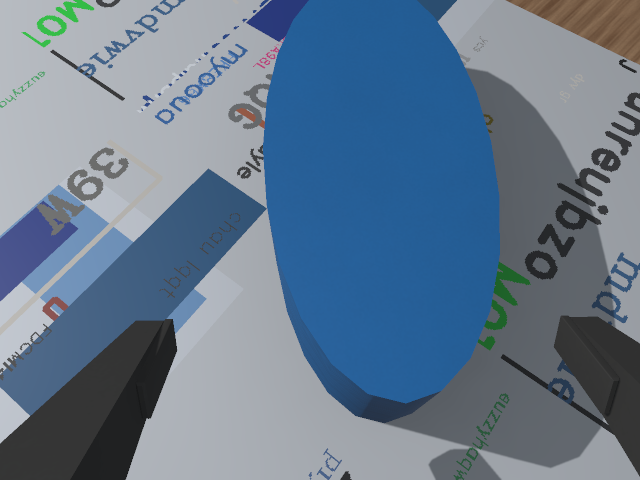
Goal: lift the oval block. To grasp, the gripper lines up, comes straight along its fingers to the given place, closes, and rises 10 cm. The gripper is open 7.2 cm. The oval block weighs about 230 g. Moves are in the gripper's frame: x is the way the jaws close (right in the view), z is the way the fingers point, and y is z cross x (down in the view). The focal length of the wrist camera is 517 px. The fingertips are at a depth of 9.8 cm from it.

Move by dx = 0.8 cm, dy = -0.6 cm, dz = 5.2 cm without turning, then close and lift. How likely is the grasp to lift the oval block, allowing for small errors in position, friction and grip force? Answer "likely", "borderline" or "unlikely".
likely

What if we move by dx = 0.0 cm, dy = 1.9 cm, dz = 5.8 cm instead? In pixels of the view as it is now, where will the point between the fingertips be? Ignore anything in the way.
[346, 274]

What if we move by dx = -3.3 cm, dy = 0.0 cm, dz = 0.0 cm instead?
[192, 334]
